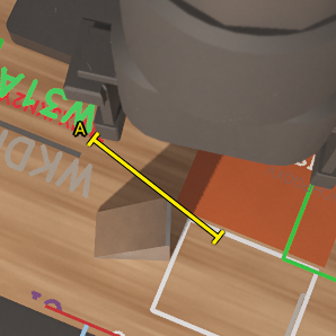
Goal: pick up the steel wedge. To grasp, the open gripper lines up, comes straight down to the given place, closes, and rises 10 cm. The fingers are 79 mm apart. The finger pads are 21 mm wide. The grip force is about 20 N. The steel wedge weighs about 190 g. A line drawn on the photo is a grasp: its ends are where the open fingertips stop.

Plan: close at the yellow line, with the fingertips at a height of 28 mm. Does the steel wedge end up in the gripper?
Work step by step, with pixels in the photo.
Open fingertips: (93, 139) and (218, 237)
Way in: clear.
The fingers overlap it by 20 mm from their tips.
They meet a corner or a slope.
That's too steep for friction to hold.
Answer: No
